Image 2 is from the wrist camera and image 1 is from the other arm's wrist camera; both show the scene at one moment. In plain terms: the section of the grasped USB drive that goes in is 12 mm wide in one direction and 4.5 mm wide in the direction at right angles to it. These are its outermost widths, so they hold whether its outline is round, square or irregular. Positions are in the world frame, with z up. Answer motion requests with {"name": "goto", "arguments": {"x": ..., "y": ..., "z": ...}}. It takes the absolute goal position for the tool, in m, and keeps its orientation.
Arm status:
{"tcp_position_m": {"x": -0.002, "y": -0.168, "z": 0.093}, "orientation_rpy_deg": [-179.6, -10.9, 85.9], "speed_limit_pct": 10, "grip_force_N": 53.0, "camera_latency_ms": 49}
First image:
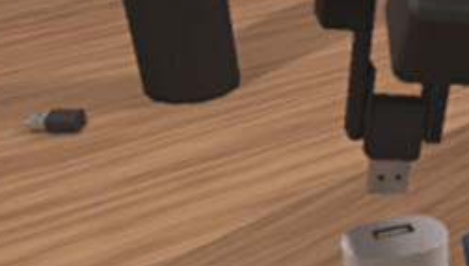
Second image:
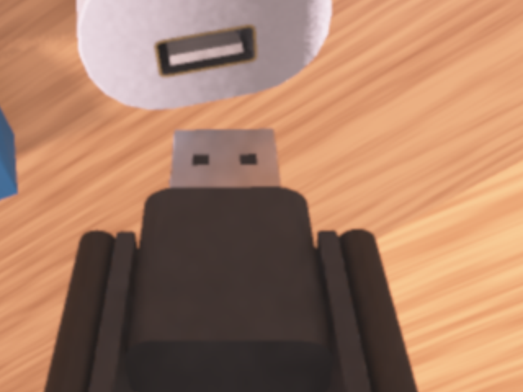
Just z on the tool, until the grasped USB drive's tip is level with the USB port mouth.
{"name": "goto", "arguments": {"x": -0.002, "y": -0.168, "z": 0.083}}
